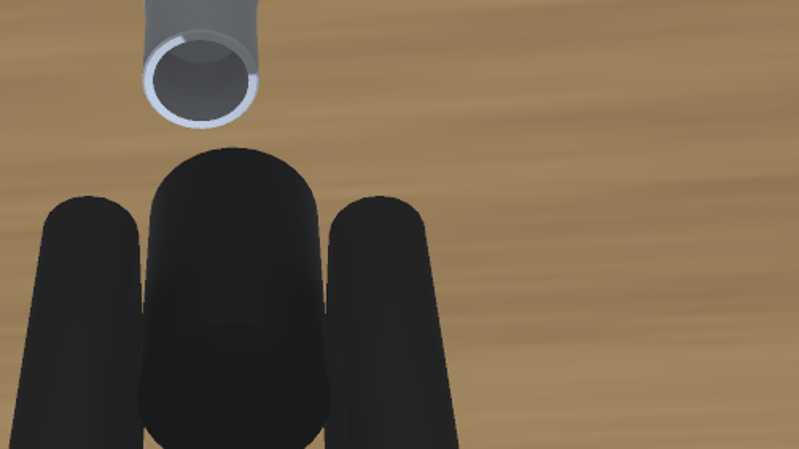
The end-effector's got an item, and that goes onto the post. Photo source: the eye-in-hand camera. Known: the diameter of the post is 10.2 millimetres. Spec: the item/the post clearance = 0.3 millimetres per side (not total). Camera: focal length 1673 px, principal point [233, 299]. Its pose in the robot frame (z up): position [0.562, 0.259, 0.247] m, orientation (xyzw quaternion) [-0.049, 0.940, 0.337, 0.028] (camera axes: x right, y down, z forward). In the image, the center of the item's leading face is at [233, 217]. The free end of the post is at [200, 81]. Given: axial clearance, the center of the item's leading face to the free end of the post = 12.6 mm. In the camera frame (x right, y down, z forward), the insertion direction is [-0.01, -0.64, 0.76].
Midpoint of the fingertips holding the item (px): [233, 316]
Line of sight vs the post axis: 33 degrees
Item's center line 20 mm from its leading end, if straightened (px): [237, 380]
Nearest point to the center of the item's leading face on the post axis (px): [200, 165]
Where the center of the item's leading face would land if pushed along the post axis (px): [232, 131]
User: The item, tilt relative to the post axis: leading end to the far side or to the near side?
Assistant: Far side
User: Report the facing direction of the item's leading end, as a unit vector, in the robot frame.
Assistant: [0.08, 0.06, -1.00]
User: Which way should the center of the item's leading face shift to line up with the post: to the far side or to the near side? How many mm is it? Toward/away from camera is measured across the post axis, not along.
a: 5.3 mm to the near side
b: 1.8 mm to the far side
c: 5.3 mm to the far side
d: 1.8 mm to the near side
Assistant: a
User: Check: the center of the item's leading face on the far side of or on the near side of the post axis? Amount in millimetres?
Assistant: Far side, 5.3 mm
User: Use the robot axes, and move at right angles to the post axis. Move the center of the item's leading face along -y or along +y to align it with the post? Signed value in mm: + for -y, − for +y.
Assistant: 5.1
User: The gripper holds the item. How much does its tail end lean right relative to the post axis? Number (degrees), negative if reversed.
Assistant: -1
